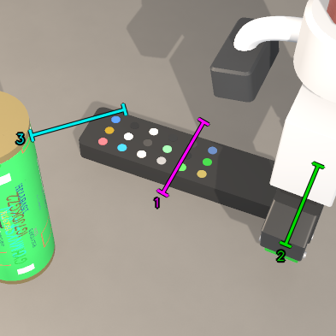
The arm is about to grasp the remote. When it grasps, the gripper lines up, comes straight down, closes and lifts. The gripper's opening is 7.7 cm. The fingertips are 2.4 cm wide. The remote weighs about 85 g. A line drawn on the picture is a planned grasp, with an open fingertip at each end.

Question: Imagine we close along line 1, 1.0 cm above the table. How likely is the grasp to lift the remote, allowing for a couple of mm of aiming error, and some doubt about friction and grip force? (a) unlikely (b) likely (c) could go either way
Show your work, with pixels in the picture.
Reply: Open fingertips: (162, 193) and (203, 121)
Way in: clear.
The fingers overlap it by 0.7 cm from their tips.
Width at the pads: 4.1 cm
Once gripped, the pads press on it head-on.
Weight: about 85 g
Center of mass: (181, 160), 0.0 cm horizontally from the middle of where it's gripped
The pads can hold that.
Answer: b
